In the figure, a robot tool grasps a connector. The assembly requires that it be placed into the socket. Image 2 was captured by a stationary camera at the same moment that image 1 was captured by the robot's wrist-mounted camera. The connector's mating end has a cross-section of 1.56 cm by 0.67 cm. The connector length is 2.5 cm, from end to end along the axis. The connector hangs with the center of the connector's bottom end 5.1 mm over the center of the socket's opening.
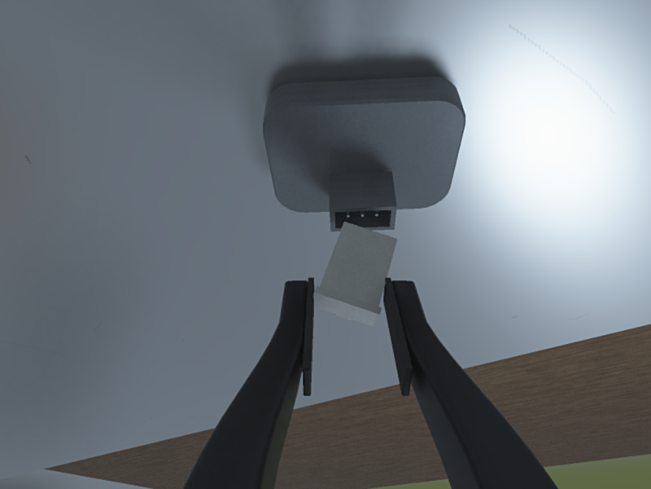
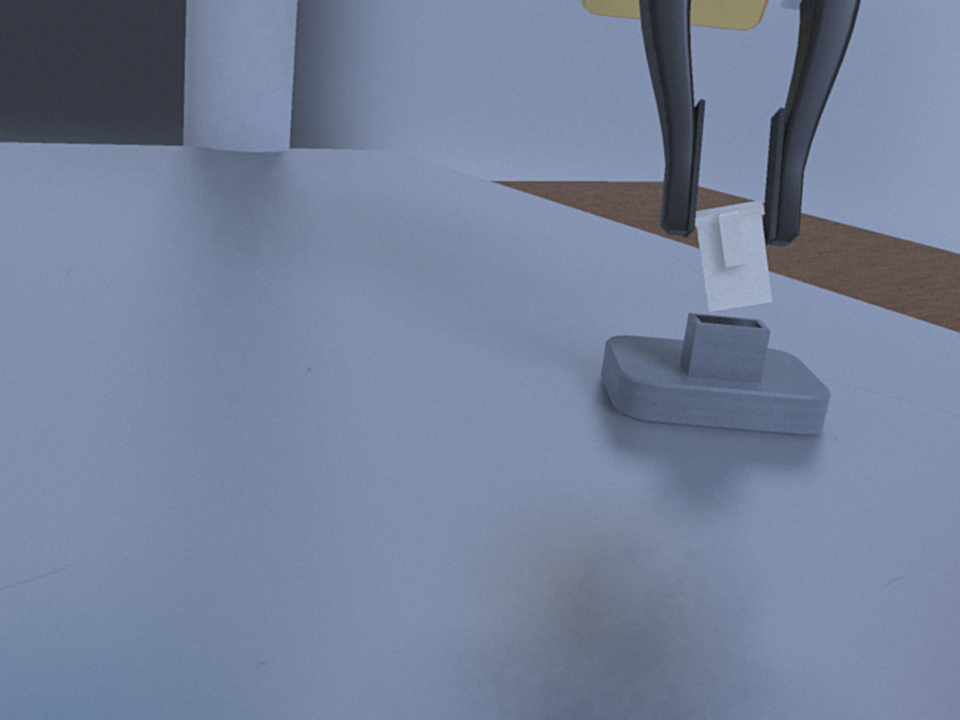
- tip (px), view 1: (368, 236)
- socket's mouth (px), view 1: (362, 219)
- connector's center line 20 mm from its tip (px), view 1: (349, 294)
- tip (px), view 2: (739, 304)
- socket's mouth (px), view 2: (729, 321)
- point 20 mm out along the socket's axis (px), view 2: (742, 245)
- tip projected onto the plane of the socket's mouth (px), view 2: (736, 323)
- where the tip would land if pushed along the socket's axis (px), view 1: (367, 222)
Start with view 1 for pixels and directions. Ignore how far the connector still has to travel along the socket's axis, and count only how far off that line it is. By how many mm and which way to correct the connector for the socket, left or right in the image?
1.3 mm left
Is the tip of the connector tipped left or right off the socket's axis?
right
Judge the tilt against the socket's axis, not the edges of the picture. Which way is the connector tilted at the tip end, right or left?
Right
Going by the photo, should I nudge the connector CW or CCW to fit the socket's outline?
Nudge it 10° CCW.
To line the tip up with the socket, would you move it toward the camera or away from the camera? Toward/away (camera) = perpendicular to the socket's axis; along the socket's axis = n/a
toward
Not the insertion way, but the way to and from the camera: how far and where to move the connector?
1.7 mm closer to the camera
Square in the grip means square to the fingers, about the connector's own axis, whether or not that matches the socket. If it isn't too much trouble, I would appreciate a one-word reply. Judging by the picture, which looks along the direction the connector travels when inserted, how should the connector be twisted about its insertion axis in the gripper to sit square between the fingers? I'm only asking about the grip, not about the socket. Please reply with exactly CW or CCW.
CCW
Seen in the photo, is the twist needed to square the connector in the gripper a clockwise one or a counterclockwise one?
It's a counterclockwise twist.
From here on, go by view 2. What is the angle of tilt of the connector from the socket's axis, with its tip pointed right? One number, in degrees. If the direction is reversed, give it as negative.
17
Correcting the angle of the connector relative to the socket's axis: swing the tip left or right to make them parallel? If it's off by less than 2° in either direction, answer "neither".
left
